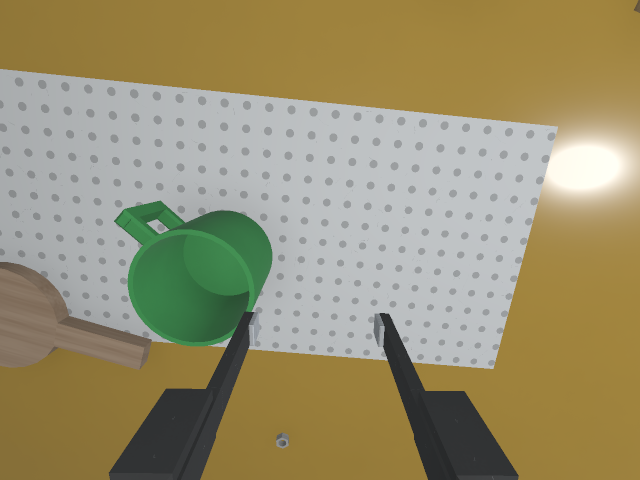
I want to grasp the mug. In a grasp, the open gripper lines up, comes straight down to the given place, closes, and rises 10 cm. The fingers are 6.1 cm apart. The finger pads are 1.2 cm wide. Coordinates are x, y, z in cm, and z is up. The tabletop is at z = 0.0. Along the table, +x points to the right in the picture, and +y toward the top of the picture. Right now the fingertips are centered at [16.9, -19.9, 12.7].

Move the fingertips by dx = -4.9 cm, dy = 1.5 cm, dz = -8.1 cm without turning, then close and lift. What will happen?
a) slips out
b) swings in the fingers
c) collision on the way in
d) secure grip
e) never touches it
d

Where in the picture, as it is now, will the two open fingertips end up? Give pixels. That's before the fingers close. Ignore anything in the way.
[215, 251] and [293, 252]

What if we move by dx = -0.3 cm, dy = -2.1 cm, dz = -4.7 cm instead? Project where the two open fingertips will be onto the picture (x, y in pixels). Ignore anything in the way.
[268, 314] and [356, 315]

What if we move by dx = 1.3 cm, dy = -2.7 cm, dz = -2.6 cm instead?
[289, 339] and [384, 340]
